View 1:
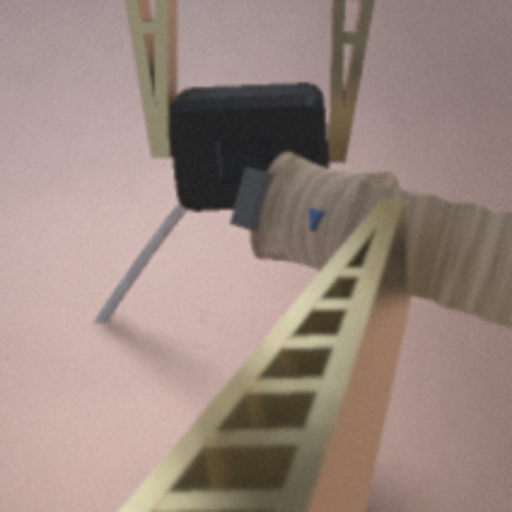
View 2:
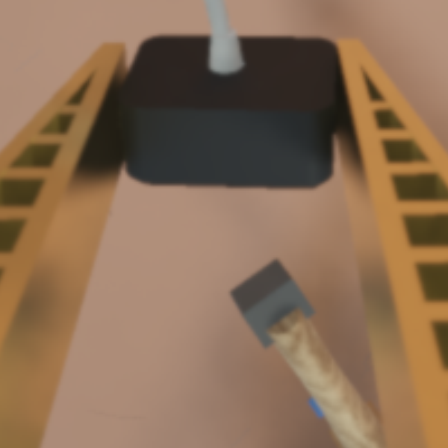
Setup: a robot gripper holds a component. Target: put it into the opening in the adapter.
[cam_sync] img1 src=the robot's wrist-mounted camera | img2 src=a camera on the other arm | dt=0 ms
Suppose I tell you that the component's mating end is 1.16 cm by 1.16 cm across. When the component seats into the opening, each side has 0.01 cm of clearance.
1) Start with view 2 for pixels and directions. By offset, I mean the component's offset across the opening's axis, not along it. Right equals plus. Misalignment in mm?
4.5 mm
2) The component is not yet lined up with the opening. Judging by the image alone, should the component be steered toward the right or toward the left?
Toward the left
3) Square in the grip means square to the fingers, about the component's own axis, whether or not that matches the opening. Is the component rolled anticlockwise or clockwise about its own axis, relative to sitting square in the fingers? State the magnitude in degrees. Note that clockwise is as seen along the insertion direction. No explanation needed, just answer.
22° clockwise
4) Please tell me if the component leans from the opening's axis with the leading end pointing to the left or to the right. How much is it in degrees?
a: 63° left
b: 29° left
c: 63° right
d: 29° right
b
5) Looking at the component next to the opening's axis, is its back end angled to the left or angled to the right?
right
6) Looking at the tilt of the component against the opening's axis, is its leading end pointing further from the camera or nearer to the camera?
further
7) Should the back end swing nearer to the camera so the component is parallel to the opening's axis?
no
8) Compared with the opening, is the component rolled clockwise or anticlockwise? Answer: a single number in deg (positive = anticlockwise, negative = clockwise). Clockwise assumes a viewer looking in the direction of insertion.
-24
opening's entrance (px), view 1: (246, 163)
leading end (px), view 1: (262, 202)
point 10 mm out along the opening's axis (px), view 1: (244, 175)
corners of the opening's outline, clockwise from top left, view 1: (216, 140), (270, 137), (275, 187), (221, 190)
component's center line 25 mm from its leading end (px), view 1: (327, 220)
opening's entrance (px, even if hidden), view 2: (229, 145)
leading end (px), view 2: (259, 285)
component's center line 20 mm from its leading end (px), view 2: (312, 362)
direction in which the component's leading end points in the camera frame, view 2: [-0.51, -0.81, -0.28]
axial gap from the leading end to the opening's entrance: 31.0 mm
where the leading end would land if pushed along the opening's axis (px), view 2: (255, 146)
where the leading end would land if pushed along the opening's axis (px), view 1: (266, 162)
